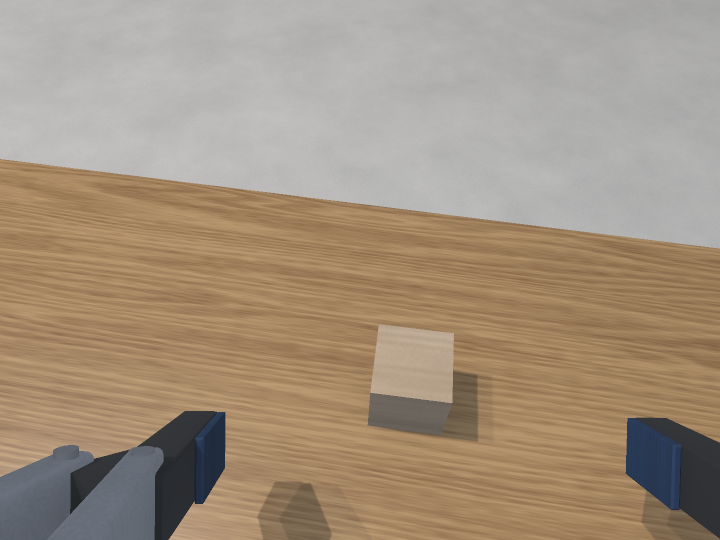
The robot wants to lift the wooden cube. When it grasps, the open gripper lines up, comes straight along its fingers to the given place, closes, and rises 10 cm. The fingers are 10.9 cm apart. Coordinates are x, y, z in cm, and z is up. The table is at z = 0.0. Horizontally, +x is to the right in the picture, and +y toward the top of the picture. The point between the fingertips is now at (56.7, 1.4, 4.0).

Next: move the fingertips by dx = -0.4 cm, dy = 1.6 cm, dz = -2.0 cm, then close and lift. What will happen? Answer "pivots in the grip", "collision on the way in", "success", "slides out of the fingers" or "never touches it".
slides out of the fingers

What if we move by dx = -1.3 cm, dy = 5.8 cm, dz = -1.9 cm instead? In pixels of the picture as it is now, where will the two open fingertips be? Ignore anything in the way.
(223, 303) and (521, 308)
